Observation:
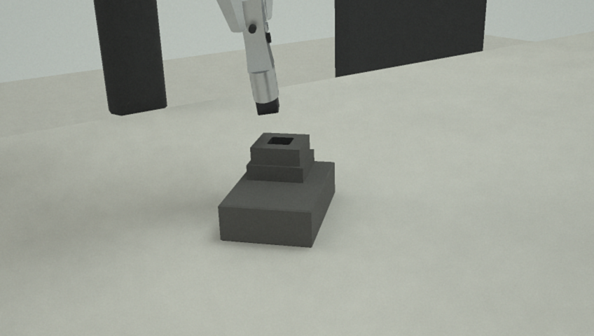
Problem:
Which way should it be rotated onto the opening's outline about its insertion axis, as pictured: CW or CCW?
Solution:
CW
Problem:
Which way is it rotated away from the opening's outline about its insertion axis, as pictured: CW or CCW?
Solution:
CCW
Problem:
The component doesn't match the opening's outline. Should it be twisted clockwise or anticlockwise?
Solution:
clockwise
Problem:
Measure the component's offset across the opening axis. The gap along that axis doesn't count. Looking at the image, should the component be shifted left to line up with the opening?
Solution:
No
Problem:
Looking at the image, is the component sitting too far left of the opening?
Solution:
Yes
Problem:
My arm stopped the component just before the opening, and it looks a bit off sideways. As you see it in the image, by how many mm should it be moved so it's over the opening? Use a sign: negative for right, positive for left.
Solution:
-6 mm
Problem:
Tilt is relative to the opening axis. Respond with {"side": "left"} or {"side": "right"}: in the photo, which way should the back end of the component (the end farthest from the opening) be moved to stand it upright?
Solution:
{"side": "right"}
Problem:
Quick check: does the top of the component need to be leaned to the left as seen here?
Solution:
No.
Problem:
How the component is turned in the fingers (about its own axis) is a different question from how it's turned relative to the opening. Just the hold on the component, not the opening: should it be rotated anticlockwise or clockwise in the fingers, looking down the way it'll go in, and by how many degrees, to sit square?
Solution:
Clockwise, 30.9°
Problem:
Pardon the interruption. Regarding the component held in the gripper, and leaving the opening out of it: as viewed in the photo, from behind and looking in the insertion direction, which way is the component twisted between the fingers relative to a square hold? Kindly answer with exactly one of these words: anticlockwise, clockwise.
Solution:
anticlockwise
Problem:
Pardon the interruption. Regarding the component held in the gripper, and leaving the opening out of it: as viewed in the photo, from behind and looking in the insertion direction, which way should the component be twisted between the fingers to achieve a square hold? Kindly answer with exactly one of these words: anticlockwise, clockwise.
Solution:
clockwise
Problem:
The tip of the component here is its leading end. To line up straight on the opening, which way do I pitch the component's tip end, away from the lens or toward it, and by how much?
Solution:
Toward the lens, 3.9°
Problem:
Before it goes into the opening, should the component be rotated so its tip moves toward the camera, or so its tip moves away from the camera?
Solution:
It should be rotated so its tip moves toward the camera.
